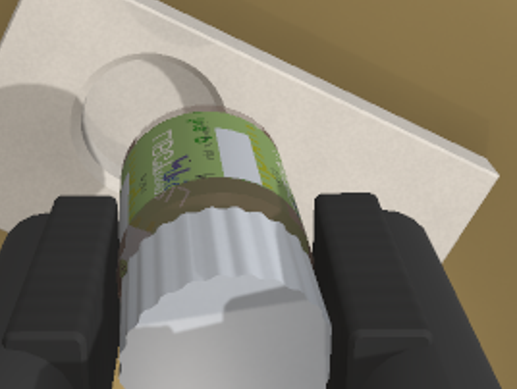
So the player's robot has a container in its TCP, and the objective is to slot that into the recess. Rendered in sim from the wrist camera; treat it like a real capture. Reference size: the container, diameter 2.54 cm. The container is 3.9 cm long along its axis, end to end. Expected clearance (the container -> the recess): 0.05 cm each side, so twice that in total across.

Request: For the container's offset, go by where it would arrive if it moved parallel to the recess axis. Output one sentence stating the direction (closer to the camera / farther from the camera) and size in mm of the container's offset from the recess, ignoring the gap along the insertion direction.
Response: The container is 3.4 mm closer to the camera.

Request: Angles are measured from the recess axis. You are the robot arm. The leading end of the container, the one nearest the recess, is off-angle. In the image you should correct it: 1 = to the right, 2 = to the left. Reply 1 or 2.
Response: 1

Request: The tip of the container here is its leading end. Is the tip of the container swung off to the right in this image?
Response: No.

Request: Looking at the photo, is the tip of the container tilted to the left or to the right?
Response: To the left.

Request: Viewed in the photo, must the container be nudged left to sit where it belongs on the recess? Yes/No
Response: Yes

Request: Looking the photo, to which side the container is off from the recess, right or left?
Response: Right

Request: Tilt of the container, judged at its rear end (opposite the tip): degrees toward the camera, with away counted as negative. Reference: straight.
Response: -4°
